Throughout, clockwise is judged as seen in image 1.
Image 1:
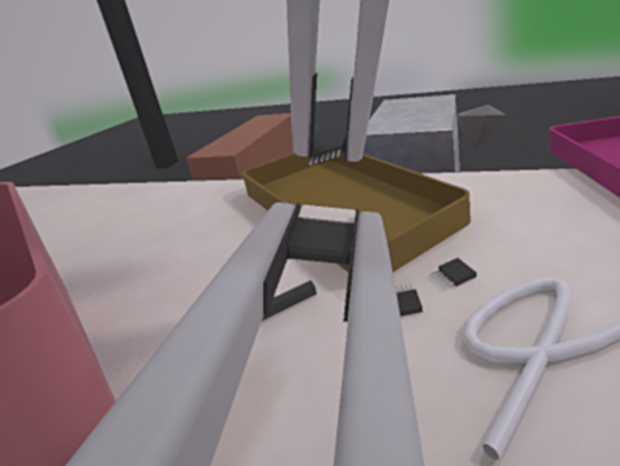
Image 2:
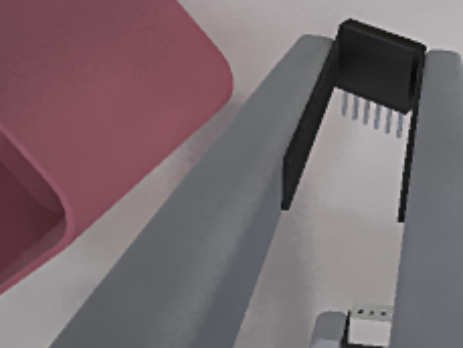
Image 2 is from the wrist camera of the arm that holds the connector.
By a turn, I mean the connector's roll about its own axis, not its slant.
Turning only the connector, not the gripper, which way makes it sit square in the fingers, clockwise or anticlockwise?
clockwise
